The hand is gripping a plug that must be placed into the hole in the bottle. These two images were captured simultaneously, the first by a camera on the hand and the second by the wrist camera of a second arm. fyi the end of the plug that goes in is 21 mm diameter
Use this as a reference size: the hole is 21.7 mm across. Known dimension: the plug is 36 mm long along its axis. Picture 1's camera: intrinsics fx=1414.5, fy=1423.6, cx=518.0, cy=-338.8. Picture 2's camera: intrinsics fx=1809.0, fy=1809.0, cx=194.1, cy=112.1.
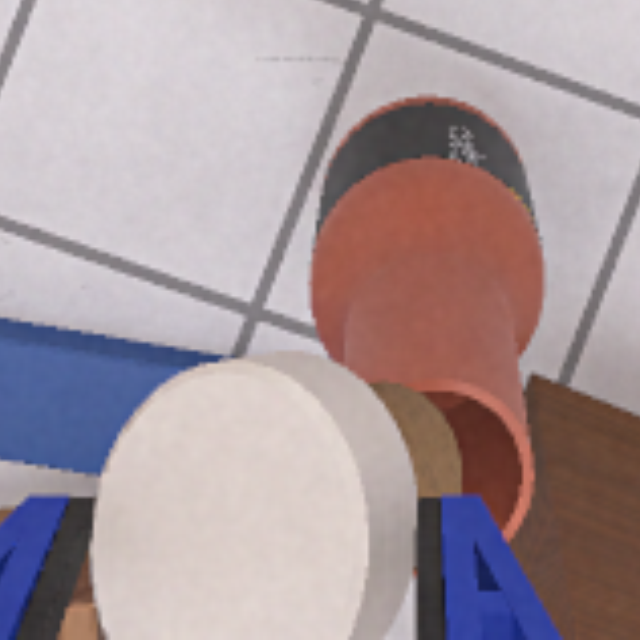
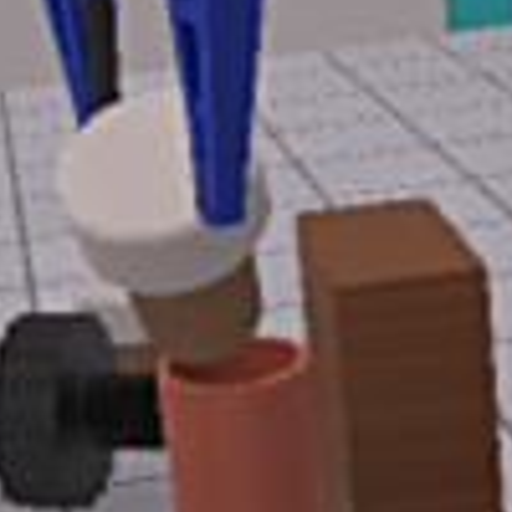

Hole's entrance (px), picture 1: (434, 478)
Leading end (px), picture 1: (384, 476)
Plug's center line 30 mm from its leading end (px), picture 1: (250, 528)
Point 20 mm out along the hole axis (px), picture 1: (437, 588)
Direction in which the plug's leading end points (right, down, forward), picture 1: [0.34, 0.34, 0.88]
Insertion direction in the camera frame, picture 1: [-0.08, -0.02, 1.00]
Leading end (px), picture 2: (203, 312)
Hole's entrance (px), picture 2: (233, 360)
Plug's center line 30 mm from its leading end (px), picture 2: (163, 186)
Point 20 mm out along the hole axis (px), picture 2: (220, 242)
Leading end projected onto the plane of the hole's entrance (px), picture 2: (210, 382)
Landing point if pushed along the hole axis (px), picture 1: (385, 419)
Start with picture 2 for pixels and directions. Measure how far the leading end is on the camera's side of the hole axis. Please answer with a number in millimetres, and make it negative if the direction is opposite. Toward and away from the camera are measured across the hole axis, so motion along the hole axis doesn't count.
8.7
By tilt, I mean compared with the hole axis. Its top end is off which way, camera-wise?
Toward the camera.
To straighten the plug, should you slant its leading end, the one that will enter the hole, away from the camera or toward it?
toward
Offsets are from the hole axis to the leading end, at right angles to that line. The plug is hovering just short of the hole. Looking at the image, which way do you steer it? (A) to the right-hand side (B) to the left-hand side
A
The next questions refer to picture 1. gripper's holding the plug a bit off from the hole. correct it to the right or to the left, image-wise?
to the right
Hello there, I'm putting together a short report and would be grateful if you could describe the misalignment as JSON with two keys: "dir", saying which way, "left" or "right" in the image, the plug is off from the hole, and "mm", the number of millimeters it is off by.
{"dir": "left", "mm": 5.8}
